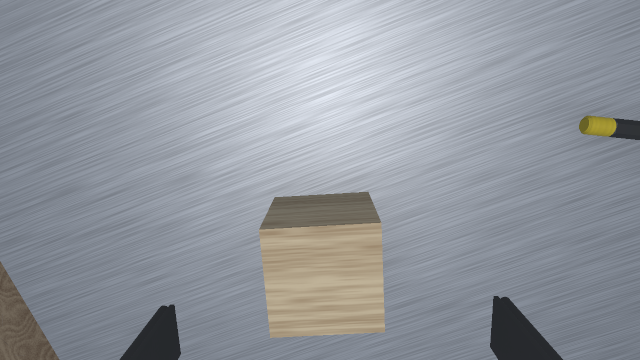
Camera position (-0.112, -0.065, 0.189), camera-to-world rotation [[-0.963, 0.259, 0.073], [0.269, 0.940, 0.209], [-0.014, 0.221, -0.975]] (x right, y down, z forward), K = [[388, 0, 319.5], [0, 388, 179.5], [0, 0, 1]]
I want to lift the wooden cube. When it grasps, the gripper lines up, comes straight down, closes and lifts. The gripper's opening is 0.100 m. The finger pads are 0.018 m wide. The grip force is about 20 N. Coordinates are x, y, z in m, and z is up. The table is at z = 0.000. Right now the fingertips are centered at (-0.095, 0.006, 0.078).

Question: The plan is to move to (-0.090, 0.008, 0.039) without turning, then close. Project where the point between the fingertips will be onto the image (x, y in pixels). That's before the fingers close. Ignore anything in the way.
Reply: (322, 279)

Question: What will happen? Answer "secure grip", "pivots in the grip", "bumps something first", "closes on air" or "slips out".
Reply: secure grip
